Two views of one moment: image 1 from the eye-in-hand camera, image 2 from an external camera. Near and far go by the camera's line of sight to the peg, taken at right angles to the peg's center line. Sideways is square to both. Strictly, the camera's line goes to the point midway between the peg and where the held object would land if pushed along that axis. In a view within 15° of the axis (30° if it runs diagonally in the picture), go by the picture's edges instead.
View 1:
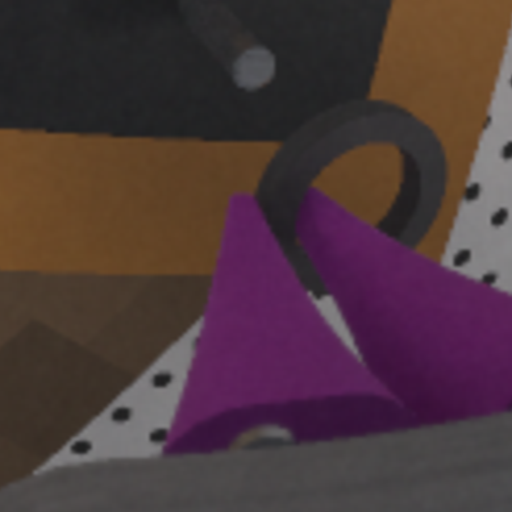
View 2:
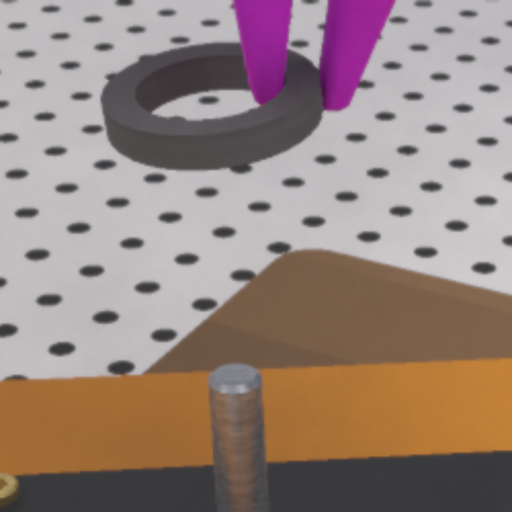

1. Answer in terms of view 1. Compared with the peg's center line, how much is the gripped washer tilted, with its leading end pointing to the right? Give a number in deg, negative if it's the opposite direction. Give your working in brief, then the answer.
Leading end at x=342, y=190
10 mm back along its center line: x=380, y=225
If it were straight, that would be at x=374, y=226
The difference has a component of 5.2 px to the right
At about 8.04 px/mm, that's 5.2 / 8.04 = 0.6 mm
Its back end leans asin(0.6 / 10) = 3° that way, so its leading end points to the left
So: -3

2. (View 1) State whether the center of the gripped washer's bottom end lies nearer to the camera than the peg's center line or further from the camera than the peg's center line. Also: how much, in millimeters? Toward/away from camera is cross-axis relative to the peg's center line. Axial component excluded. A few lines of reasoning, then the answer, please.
View 1: leading end at x=342, y=190, peg at x=256, y=70
View 2: leading end at x=215, y=122, peg at x=234, y=374
Let g be the gap along the axis, d the offset away from view 1's camera, and s the offset to the right in view 1
s ≈ -2.0 mm
In view 1 it looks 20.3 mm out along the axis: 0.52 g + 0.86 d + 0.01 s = 20.3
In view 2 it looks 31.7 mm out along the axis: 0.85 g + 0.35 d - 0.39 s = 31.7
Solving: g = 35.5 mm, d = 2.2 mm
So: Further, 2.2 mm
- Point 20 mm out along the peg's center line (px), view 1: x=302, y=122
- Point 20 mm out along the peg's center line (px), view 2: x=226, y=242
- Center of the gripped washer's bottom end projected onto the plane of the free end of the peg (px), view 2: x=231, y=362
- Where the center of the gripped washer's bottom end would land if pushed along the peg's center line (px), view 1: x=254, y=88

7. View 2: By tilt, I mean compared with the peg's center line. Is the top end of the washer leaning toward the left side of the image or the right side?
Left side

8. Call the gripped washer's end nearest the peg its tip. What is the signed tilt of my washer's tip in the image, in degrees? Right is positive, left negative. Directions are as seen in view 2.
5°
